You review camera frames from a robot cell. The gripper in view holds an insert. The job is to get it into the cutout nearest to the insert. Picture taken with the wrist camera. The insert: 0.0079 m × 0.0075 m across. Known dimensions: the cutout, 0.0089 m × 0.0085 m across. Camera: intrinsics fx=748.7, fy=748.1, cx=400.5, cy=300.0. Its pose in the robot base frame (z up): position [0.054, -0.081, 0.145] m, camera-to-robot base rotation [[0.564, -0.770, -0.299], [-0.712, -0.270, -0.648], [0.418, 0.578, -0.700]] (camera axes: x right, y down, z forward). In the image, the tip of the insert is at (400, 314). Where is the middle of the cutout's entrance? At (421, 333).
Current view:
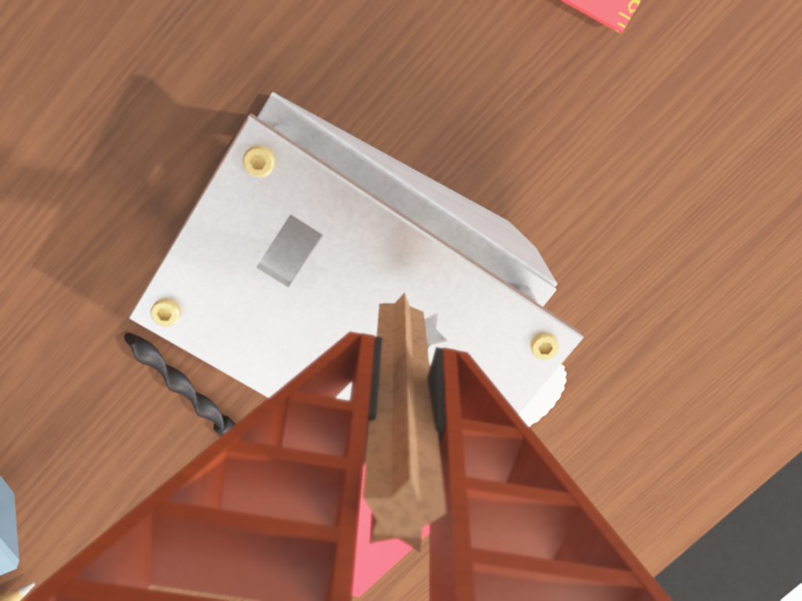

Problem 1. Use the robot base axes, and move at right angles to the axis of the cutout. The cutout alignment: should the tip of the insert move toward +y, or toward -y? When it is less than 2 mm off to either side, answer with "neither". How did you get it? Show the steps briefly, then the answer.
Move to the right ≈ 3.7 mm, along [0.61, -0.69, 0.39]
Move away from the viewer ≈ 9.2 mm, along [-0.79, -0.53, 0.30]
y: 3.7 × -0.69 + 9.2 × -0.53 = -7.4 mm
So: -y

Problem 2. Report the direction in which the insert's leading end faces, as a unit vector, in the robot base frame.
[-0.07, -0.54, -0.84]

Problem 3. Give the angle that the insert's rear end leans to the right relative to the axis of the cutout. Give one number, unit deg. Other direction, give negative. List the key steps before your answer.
Leading end at (400, 314)
50 mm back along its center line: (401, 453)
If it were straight, that would be at (403, 488)
The difference has a component of 0.5 px to the left
At about 9.12 px/mm, that's 0.5 / 9.12 = 0.1 mm
Its rear end leans asin(0.1 / 50) = 0° that way
So: 0

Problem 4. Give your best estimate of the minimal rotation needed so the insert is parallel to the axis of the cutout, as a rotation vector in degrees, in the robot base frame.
[3, -3, 2]

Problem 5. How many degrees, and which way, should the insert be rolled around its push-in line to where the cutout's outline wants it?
23° clockwise.

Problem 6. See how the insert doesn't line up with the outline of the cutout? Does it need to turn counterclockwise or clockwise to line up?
clockwise

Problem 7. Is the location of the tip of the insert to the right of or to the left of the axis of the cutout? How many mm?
Left, 3.7 mm

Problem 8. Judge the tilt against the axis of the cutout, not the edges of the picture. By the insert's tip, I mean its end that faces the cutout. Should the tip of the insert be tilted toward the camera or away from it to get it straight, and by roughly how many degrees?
Toward the camera, 5°

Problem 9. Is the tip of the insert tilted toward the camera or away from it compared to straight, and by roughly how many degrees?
Away from the camera, 5°

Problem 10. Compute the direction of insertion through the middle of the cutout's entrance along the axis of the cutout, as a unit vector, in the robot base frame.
[0.00, -0.50, -0.87]

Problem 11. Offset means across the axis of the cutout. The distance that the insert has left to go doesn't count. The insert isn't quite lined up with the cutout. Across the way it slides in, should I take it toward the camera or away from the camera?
away

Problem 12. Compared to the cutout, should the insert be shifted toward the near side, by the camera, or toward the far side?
Toward the far side, 9.2 mm.
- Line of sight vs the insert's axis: 18°
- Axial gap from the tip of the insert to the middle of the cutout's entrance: 11.7 mm
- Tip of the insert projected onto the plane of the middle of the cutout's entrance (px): (399, 290)
